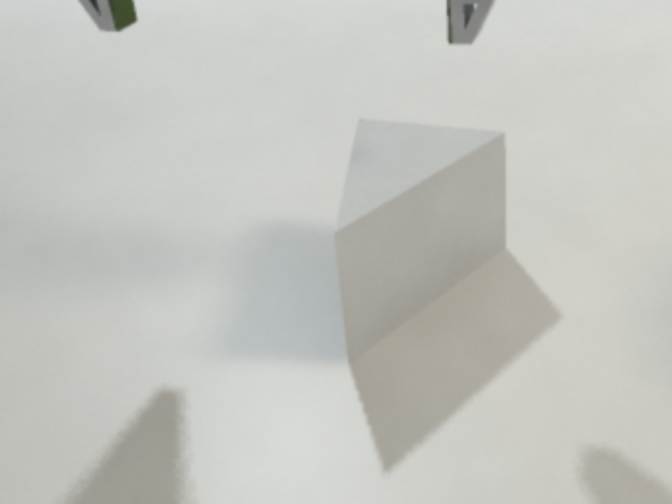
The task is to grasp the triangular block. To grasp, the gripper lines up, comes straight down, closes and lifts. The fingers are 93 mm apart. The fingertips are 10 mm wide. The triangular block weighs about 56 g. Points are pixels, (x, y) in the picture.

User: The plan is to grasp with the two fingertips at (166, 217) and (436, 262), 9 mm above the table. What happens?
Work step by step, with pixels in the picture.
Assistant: Way in: a finger hits the triangular block at (428, 175).
Answer: A finger hits the triangular block on the way in.
